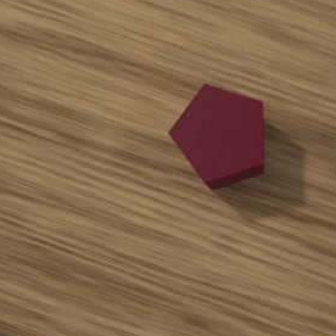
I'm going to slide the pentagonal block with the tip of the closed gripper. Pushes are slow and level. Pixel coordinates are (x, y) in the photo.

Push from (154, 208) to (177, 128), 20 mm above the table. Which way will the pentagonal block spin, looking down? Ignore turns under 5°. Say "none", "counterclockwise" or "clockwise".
clockwise
